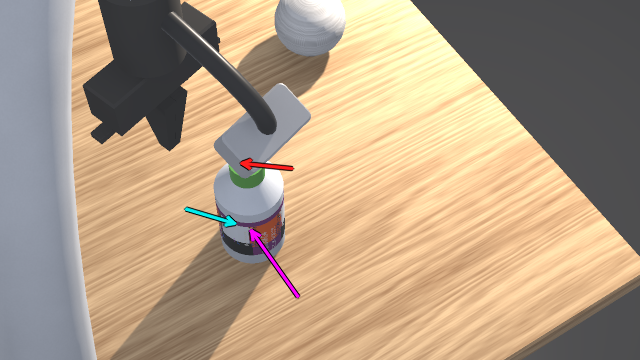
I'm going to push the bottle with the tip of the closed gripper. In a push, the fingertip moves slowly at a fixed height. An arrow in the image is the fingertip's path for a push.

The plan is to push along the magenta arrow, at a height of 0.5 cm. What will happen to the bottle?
It slides along, and stays upright.
